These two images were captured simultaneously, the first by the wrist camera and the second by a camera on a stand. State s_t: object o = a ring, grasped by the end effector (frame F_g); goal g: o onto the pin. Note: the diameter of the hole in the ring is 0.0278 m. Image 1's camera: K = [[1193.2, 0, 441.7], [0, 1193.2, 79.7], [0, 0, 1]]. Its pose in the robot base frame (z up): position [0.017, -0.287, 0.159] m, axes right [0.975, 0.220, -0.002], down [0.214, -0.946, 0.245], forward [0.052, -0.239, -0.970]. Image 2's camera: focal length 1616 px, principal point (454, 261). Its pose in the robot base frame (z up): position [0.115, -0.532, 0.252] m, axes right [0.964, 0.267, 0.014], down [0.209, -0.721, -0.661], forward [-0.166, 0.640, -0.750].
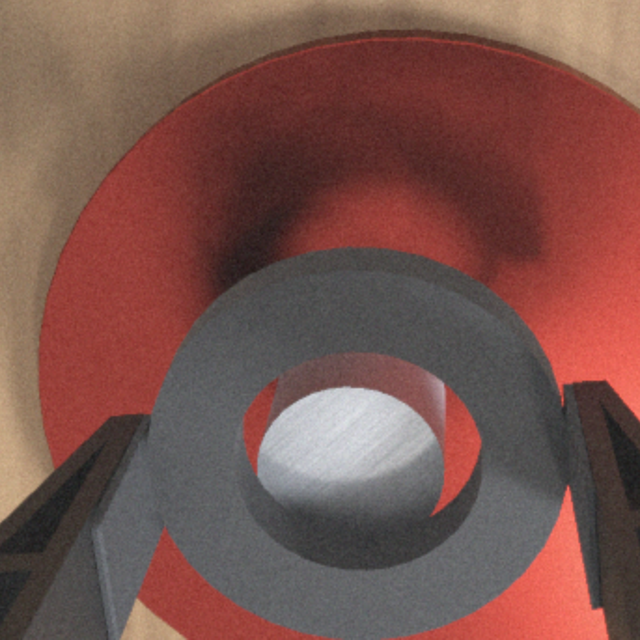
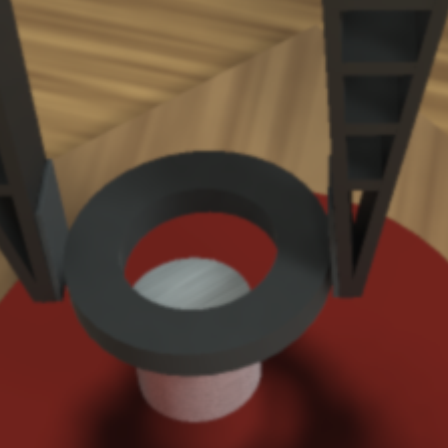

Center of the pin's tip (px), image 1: (350, 472)
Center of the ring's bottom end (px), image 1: (362, 431)
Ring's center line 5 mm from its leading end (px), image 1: (359, 456)
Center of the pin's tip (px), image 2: (188, 305)
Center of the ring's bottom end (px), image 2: (202, 270)
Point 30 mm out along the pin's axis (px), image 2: (168, 187)
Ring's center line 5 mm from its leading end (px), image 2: (199, 252)
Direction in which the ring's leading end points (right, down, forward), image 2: [-0.01, 0.64, 0.77]
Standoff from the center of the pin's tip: 0.0020 m
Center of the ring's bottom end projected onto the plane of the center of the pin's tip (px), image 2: (203, 278)
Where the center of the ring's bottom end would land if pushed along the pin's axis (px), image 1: (363, 422)

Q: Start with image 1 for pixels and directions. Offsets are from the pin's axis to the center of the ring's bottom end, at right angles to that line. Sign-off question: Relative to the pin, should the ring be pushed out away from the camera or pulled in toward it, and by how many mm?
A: Out away from the camera, 6.8 mm

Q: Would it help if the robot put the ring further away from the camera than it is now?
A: Yes

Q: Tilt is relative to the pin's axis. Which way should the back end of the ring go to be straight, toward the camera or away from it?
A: Toward the camera, by 2°.
